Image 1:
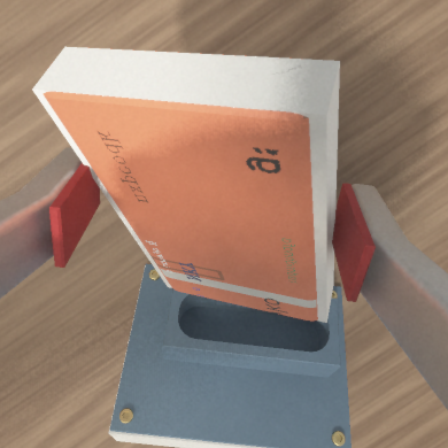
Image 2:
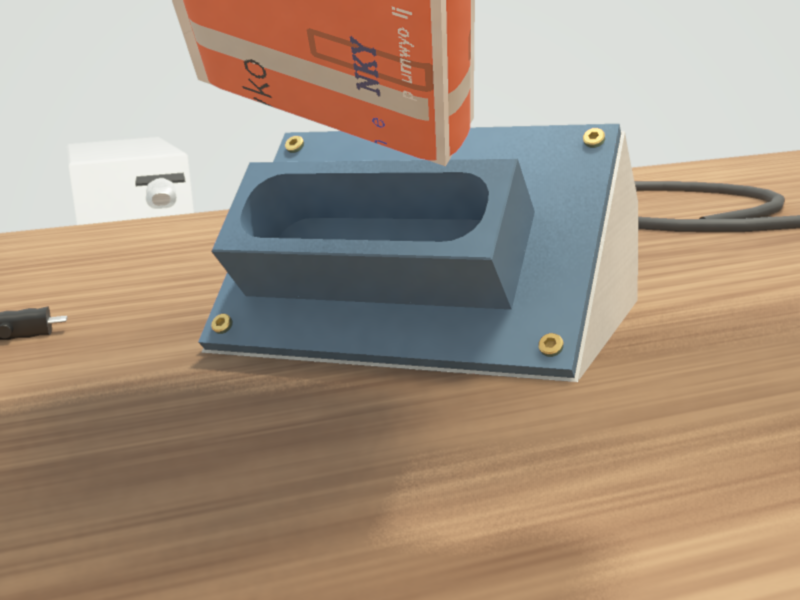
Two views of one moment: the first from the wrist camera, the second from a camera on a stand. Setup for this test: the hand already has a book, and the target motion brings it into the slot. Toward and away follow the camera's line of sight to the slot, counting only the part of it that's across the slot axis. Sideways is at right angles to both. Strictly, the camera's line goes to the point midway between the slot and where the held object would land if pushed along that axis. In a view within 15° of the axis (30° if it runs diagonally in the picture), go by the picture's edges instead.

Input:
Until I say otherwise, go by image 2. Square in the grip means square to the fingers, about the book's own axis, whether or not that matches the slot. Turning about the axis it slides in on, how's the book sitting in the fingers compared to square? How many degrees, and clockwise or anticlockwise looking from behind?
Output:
11.8 degrees clockwise
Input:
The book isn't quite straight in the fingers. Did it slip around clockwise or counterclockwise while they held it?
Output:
It slipped around clockwise, 11.8 degrees.
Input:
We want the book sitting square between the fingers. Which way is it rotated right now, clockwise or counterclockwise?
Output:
Right now it's rotated clockwise, by 11.8°.
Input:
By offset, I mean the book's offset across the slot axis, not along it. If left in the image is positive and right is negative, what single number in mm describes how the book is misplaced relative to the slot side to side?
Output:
-6 mm
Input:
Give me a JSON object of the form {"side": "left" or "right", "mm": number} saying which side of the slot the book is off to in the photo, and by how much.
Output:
{"side": "right", "mm": 6}
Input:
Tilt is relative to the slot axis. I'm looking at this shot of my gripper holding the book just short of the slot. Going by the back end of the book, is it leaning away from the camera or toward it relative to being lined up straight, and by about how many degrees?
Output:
Toward the camera, 9.3°
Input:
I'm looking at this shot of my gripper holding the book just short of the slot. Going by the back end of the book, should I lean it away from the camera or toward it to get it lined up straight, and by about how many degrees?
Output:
Away from the camera, 9.3°
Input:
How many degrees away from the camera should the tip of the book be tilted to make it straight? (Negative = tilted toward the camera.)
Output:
-9.3°
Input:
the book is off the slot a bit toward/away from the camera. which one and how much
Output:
toward, 5 mm
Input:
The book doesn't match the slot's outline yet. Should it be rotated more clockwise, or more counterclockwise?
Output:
It should be rotated more counterclockwise.
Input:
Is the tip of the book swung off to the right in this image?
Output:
No.
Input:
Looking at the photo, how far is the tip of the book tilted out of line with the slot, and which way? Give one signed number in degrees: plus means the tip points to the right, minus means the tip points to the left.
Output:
-12.0°
